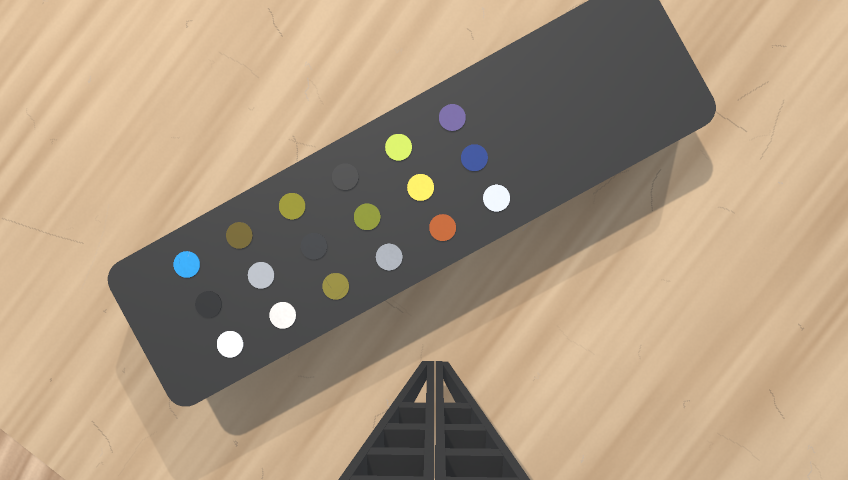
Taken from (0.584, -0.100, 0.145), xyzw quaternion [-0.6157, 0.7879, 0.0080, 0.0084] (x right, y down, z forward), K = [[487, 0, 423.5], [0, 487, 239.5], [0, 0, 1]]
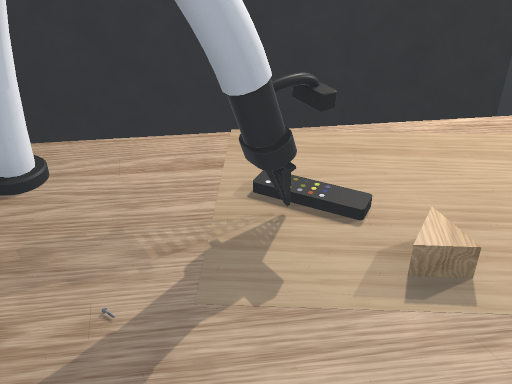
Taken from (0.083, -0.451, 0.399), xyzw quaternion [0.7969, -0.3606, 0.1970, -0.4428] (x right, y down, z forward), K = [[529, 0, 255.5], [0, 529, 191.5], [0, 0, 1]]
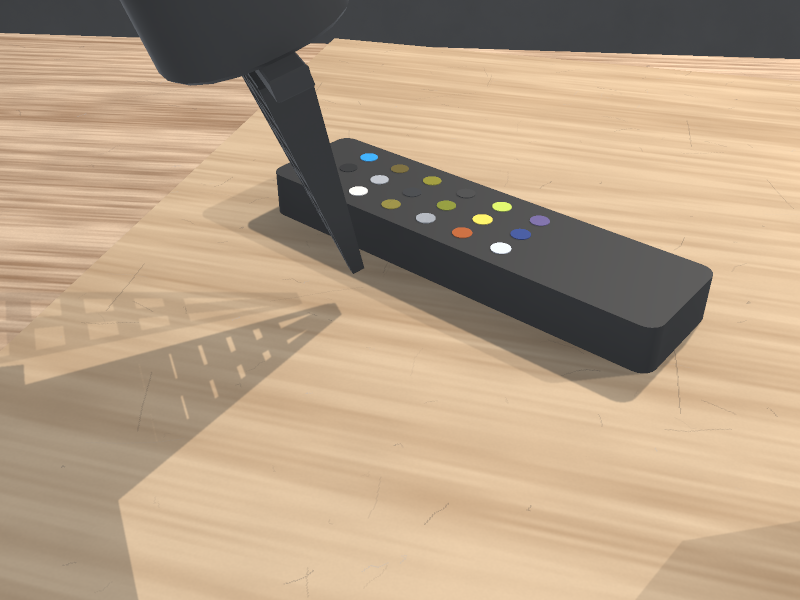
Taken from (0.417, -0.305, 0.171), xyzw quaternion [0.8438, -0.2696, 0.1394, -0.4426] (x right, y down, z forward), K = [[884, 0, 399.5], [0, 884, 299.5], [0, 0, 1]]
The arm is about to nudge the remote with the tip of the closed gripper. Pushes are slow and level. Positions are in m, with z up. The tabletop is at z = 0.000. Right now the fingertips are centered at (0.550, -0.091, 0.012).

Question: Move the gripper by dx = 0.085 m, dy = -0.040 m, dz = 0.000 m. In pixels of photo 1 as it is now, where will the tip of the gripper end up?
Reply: (501, 31)

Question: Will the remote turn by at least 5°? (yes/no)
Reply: yes

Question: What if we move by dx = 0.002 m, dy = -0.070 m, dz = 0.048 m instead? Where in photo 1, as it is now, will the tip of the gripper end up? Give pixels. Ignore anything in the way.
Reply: (828, 336)

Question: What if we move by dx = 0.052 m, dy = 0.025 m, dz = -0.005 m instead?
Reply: (306, 208)
